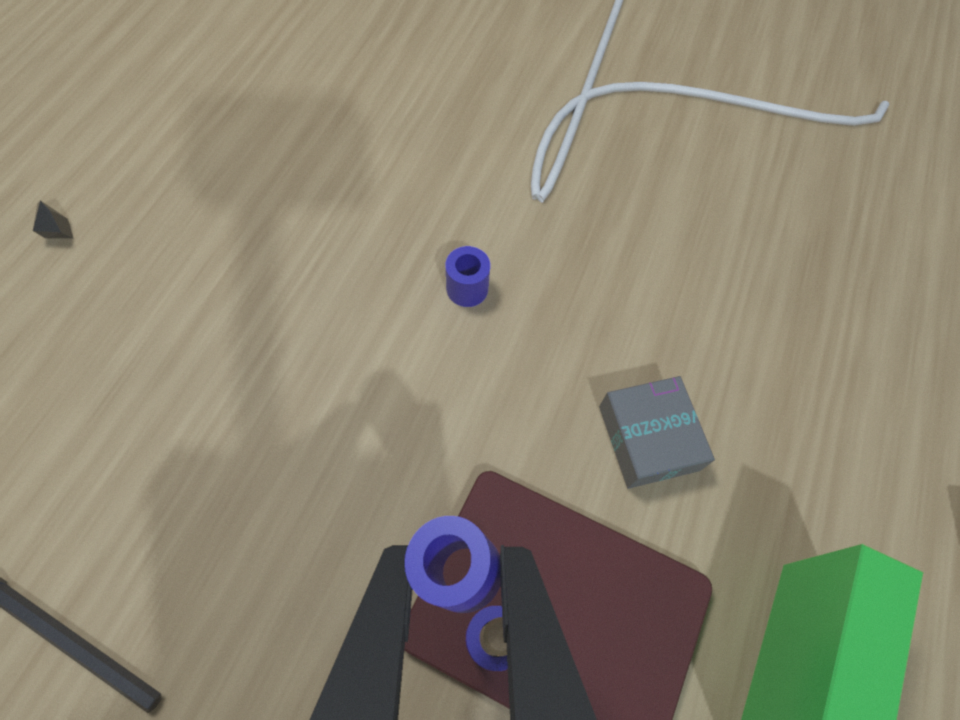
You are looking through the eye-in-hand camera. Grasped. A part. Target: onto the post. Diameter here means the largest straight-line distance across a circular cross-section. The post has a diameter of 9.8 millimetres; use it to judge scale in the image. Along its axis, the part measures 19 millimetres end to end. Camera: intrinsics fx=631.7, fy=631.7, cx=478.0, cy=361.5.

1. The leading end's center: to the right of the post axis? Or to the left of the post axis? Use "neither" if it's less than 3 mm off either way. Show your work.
Leading end at (464, 571), post at (501, 636)
Gap along the axis ≈ 31.1 mm
Pushed straight on, it lands at (463, 584)
Its miss has a component of 37.8 px left
Scale that way ≈ 3.63 px/mm
Offset = 37.8 / 3.63 = 10.4 mm
Final answer: left
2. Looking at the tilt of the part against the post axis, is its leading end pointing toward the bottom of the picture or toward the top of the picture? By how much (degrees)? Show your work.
Leading end at (464, 571)
10 mm back along its center line: (455, 565)
If it were straight, that would be at (465, 566)
The difference has a component of 0.7 px toward the top of the picture
At about 4.74 px/mm, that's 0.7 / 4.74 = 0.1 mm
Its back end leans asin(0.1 / 10) = 1° that way, so its leading end points toward the bottom of the picture
Final answer: 1 degree down
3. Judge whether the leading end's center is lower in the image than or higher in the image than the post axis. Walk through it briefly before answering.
Leading end at (464, 571), post at (501, 636)
Gap along the axis ≈ 31.1 mm
Pushed straight on, it lands at (463, 584)
Its miss has a component of 51.5 px toward the top of the picture
Scale that way ≈ 3.9 px/mm
Offset = 51.5 / 3.9 = 13.2 mm
Final answer: higher
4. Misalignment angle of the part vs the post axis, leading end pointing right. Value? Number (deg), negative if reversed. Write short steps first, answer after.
Leading end at (464, 571)
10 mm back along its center line: (455, 565)
If it were straight, that would be at (465, 566)
The difference has a component of 9.6 px left
At about 4.54 px/mm, that's 9.6 / 4.54 = 2.1 mm
Its back end leans asin(2.1 / 10) = 12° that way, so its leading end points right
Final answer: 12
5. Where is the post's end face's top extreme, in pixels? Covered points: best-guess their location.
(501, 621)
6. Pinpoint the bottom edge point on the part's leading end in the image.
(464, 613)
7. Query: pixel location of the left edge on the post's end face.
(487, 636)
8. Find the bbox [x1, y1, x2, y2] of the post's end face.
[487, 621, 514, 650]
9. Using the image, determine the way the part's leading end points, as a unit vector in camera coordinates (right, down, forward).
[0.18, 0.43, 0.89]
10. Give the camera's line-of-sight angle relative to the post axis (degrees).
4
